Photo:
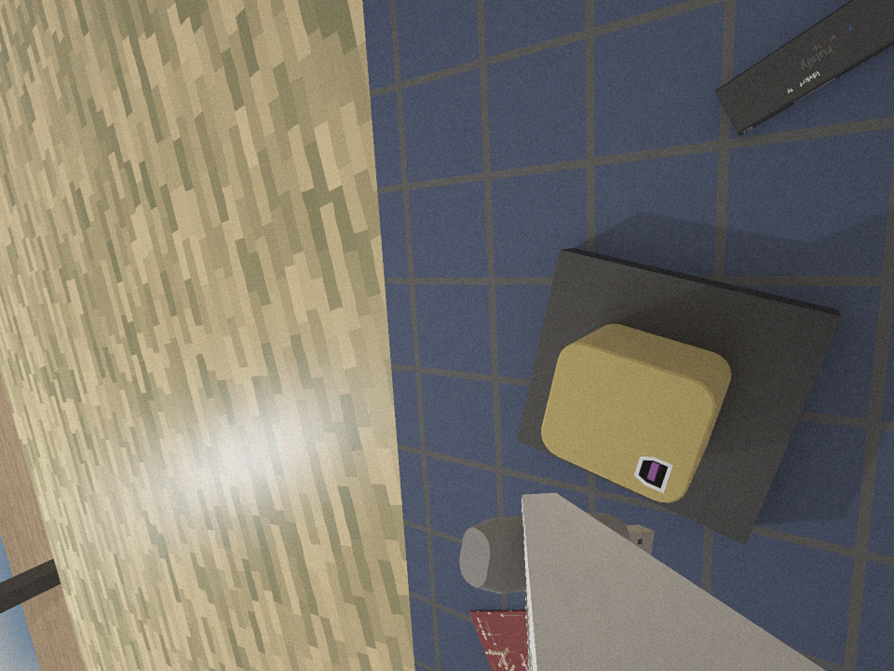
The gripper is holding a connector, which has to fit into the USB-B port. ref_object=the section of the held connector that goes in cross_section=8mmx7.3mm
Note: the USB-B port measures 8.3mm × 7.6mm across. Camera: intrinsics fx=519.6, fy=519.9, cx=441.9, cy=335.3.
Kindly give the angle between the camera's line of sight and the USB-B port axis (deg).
27.7
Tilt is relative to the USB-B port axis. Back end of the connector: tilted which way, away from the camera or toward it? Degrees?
Toward the camera, 8.9°
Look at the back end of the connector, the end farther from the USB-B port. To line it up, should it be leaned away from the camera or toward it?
Away
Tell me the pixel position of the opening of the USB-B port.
(652, 472)
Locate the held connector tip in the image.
(640, 541)
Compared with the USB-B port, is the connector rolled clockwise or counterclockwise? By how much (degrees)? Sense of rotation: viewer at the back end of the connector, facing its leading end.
14.3° counterclockwise
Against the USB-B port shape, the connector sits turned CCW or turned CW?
CCW
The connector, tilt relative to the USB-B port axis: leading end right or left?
right
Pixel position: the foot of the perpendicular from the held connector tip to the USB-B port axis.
(615, 533)
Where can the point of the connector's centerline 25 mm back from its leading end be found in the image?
(573, 547)
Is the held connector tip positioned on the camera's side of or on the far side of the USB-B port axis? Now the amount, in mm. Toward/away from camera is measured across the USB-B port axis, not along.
2.2 mm to the camera's side
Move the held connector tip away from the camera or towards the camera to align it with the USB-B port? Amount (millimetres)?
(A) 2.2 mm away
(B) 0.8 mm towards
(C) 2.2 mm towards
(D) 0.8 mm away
A
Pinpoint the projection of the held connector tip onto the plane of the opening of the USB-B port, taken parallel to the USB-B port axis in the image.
(673, 477)
